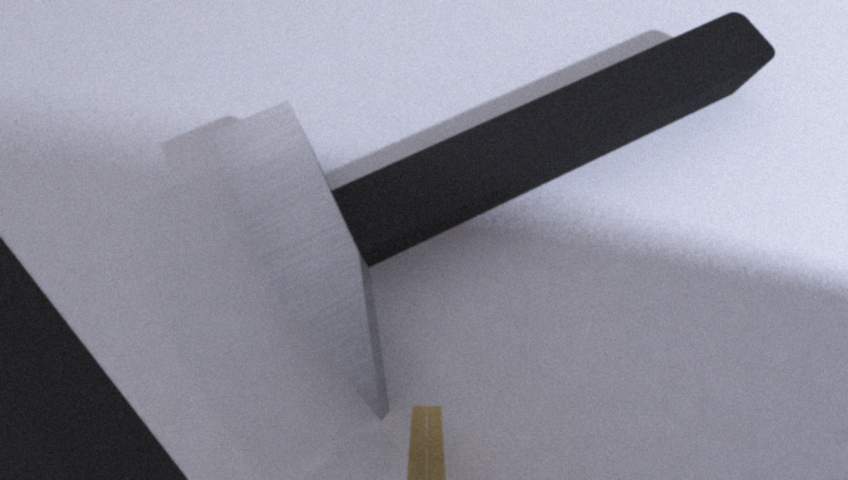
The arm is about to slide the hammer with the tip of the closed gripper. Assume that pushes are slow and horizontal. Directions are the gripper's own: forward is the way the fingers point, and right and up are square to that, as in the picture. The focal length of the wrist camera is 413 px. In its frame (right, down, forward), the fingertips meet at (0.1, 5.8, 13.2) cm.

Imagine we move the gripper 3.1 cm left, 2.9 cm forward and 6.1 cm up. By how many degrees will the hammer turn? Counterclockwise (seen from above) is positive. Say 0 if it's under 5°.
0

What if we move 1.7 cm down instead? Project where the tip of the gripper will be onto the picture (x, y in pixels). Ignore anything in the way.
(426, 470)

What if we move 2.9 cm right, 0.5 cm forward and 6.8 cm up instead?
(522, 208)

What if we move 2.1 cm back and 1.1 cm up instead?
(426, 431)

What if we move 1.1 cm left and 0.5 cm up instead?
(393, 406)
